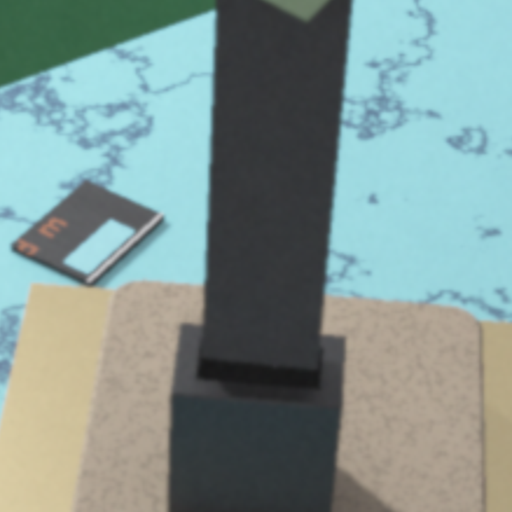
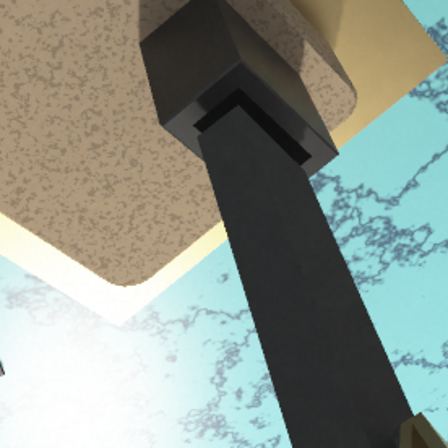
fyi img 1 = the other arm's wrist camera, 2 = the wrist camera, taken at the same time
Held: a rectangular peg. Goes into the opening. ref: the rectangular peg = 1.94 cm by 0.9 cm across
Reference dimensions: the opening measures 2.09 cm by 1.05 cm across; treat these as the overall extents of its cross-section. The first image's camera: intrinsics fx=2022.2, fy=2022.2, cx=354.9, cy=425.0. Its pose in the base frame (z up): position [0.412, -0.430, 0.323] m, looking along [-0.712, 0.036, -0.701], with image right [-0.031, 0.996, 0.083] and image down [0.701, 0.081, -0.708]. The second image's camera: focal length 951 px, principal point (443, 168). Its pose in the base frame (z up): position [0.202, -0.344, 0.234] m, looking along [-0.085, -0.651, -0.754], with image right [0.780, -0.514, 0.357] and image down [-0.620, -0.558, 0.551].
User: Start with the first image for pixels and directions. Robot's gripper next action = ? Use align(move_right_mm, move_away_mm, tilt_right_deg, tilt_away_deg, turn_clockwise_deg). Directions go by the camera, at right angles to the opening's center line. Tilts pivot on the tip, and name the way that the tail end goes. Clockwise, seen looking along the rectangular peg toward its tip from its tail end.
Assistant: align(-0.1, -1.2, 0, 0, -2)
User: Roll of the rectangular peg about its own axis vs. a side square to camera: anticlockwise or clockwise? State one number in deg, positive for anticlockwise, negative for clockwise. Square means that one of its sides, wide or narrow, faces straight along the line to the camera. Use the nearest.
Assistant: -3
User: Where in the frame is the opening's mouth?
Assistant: (260, 363)
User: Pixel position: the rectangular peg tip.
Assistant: (261, 348)
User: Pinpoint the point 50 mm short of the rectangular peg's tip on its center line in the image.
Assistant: (278, 103)
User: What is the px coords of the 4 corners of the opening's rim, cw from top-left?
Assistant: (200, 337), (323, 347), (321, 390), (195, 379)
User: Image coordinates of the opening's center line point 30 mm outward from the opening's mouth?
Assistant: (269, 223)
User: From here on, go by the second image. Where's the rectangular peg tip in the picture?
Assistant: (251, 152)
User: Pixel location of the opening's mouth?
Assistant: (254, 141)
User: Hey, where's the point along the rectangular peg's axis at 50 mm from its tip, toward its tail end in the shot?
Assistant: (326, 348)
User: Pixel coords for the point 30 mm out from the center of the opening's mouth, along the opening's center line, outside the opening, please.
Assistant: (294, 244)
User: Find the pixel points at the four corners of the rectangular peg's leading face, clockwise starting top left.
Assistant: (202, 134), (236, 108), (298, 168), (266, 193)
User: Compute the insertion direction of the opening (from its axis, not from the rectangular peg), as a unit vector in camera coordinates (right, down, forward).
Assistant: [-0.36, -0.55, 0.75]
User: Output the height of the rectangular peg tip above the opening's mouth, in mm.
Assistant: 2.3 mm
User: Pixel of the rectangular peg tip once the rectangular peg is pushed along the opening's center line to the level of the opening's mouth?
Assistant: (249, 145)
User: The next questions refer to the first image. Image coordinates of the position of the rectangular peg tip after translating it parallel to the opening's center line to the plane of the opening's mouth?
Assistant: (261, 358)
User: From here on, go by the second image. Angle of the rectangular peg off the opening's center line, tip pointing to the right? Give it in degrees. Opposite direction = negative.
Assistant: 0
